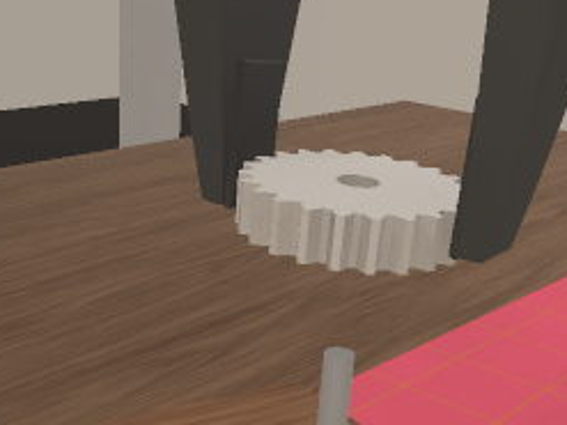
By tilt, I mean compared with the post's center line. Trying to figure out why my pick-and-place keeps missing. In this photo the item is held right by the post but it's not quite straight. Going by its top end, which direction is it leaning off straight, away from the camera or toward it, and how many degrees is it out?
Toward the camera, 2°
